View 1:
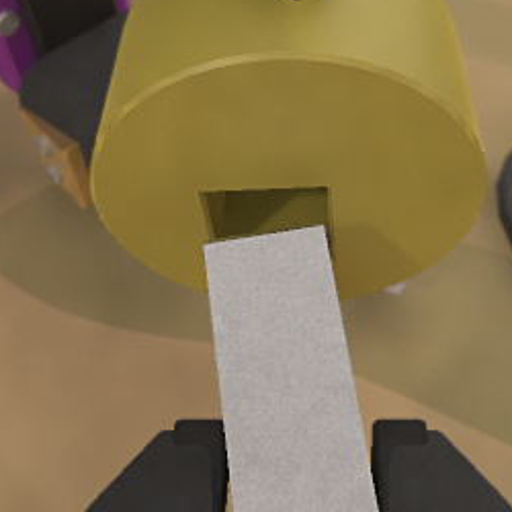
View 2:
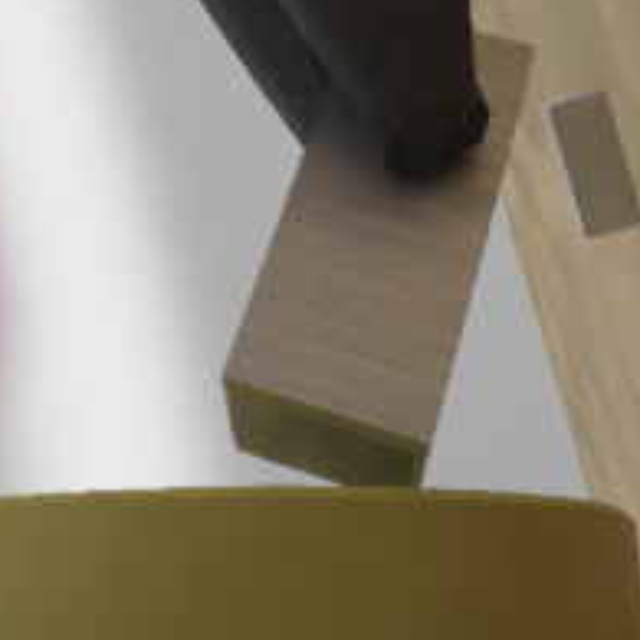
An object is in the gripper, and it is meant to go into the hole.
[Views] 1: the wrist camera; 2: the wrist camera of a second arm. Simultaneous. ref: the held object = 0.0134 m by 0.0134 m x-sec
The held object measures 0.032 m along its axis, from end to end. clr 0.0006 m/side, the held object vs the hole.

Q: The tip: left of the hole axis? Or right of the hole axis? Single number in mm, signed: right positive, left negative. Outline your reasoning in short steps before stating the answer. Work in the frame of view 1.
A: Tip at (263, 246), hole at (270, 228)
Gap along the axis ≈ 4.0 mm
Pushed straight in, it lands at (264, 219)
Its miss has a component of 5.9 px left
Scale that way ≈ 8.16 px/mm
Offset = 5.9 / 8.16 = 0.7 mm
Answer: -0.7
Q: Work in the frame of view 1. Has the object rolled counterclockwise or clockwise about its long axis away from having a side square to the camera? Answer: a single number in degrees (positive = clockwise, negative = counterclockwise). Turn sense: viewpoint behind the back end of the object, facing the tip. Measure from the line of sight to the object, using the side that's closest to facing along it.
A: 2
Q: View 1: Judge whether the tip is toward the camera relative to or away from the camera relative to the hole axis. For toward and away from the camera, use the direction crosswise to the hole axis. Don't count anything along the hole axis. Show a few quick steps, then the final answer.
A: View 1: tip at (263, 246), hole at (270, 228)
View 2: tip at (320, 451), hole at (353, 517)
Let g be the gap along the axis, d the offset away from view 1's camera, and s the offset to the right in view 1
s ≈ -0.7 mm
In view 1 it looks 2.1 mm out along the axis: 0.81 g + 0.58 d = 2.1
In view 2 it looks -2.0 mm across the axis (right is positive): 1.0 d + 0.05 s = -2.0
Solving: g = 4.0 mm, d = -2.0 mm
Answer: Toward
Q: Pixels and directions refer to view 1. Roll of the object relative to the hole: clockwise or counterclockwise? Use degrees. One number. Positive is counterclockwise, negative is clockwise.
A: -3
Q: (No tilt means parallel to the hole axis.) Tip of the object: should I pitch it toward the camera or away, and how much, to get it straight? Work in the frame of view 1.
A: Away, 18°
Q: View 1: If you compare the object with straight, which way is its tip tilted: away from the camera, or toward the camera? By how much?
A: Toward the camera, 18 degrees
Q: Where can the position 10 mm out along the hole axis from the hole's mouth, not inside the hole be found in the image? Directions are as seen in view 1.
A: (268, 302)
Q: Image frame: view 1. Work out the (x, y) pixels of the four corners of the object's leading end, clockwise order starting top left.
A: (208, 239), (317, 222), (312, 252), (215, 268)
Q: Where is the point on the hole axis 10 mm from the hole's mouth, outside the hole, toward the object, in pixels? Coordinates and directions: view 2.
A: (348, 359)
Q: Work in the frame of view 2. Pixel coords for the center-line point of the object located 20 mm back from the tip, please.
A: (402, 191)
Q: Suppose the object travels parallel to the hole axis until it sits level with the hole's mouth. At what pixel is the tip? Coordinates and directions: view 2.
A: (321, 516)
